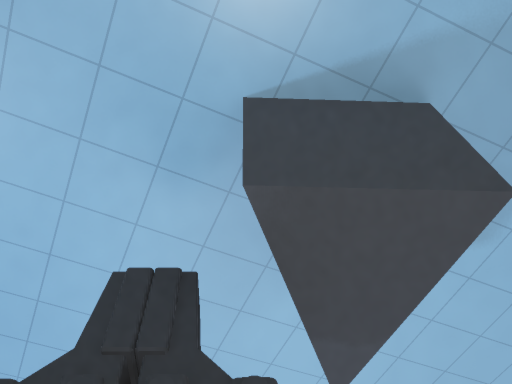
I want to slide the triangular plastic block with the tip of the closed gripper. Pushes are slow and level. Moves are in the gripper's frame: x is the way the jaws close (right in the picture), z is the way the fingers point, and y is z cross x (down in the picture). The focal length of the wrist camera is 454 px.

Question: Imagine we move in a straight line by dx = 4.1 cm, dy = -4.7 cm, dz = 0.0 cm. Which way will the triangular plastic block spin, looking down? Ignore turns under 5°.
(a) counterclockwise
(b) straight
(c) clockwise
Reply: c

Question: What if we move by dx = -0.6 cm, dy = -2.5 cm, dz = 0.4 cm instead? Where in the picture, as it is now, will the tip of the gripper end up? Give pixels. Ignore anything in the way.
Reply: [122, 190]
